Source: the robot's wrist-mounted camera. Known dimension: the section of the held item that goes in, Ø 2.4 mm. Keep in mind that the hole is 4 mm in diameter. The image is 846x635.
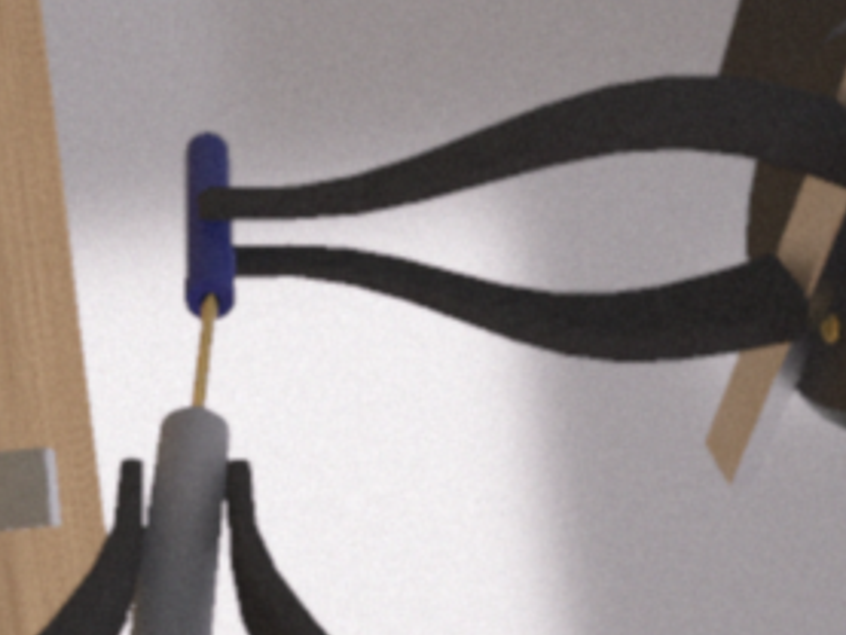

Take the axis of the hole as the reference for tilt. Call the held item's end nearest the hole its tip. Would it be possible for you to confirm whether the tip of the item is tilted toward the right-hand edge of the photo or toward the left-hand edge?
It is tilted toward the right-hand edge.
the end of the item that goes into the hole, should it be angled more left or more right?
left
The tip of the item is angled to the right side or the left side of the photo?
It is angled to the right side.
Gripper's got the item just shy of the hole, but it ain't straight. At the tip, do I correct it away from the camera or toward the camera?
Away
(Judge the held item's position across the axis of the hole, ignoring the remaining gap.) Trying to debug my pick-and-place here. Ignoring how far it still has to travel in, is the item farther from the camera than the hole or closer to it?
Closer
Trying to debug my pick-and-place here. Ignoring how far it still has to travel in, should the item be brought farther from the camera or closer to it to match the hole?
Farther
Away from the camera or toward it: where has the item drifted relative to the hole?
Toward it
